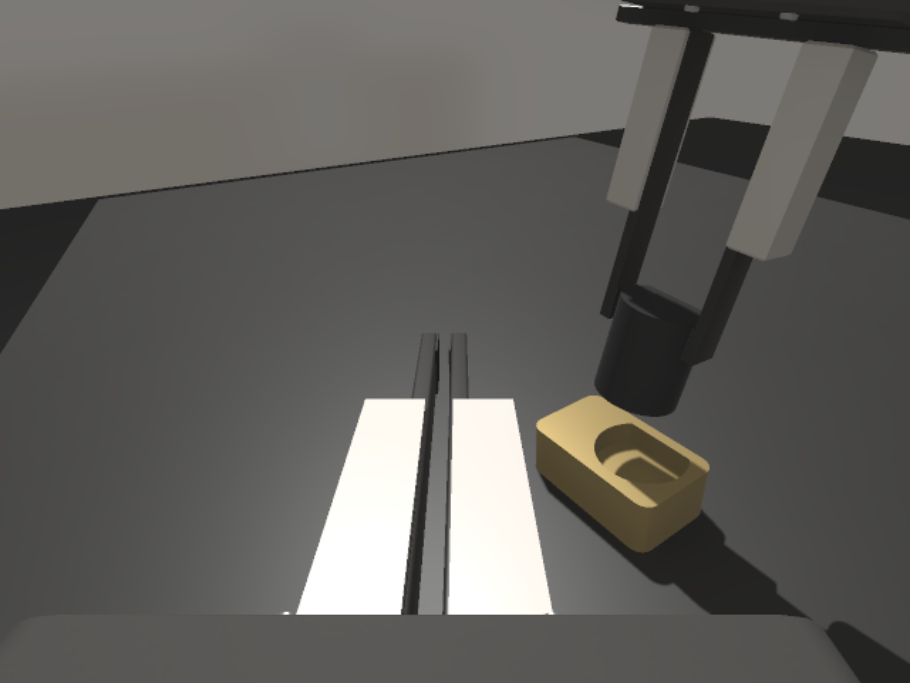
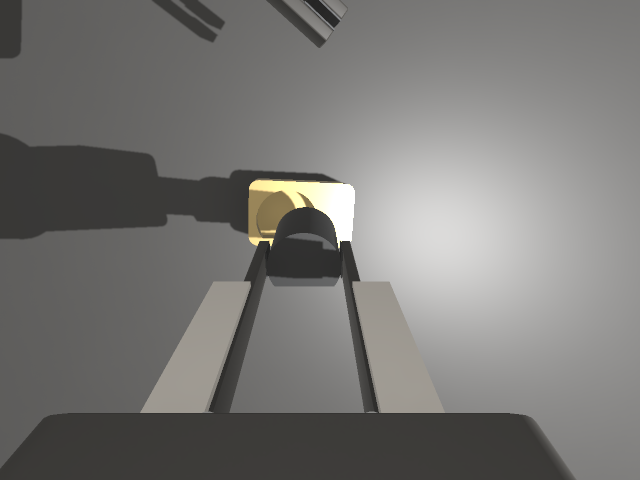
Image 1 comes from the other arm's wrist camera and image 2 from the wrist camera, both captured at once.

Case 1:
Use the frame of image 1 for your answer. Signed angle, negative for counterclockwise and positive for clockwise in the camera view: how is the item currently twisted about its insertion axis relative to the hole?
-3°
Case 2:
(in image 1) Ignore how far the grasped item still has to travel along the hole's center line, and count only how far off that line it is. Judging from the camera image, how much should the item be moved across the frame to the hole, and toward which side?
5.9 mm toward the right
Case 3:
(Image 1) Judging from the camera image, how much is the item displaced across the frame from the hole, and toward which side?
5.9 mm toward the left
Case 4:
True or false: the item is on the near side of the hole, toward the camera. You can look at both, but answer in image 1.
False
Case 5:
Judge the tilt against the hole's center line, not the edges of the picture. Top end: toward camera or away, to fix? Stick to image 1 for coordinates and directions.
toward
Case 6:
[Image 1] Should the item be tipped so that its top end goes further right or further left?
left
